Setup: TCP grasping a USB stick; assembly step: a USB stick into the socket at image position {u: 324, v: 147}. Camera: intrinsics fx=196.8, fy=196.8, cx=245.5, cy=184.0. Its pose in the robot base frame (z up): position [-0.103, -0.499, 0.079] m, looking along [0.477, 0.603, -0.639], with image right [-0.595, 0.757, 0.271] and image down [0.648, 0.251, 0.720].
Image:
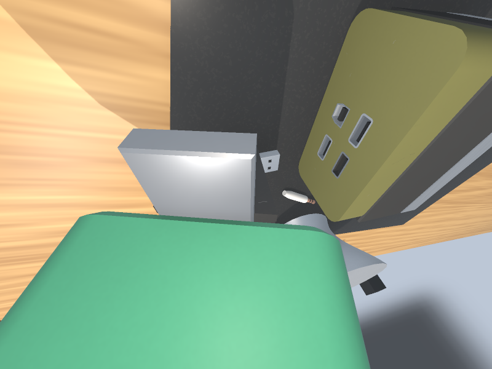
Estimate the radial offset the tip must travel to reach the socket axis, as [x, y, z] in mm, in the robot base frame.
[-7.1, -4.6, 3.7]
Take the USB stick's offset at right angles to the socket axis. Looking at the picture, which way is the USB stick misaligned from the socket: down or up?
Down
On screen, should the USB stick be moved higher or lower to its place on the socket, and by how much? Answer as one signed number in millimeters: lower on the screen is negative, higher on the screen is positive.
+3.9 mm
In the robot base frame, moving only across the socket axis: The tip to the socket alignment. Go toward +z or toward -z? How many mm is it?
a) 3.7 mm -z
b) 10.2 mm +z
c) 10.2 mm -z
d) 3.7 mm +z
d
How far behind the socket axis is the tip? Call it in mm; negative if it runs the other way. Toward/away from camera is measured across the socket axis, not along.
8.4
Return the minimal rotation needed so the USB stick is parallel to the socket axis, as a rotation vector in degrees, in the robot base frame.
[0, 0, -6]
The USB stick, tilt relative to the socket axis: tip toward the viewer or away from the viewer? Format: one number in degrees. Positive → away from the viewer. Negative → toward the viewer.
-4
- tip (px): (277, 160)
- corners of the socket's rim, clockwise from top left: (326, 135), (331, 140), (322, 159), (318, 153)
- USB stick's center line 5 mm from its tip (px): (269, 161)
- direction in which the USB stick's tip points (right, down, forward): [0.96, -0.21, 0.17]
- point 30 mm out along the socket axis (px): (275, 153)
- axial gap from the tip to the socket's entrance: 25.1 mm
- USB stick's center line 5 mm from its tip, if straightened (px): (269, 161)
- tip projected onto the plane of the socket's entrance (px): (315, 155)
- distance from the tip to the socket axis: 9.3 mm
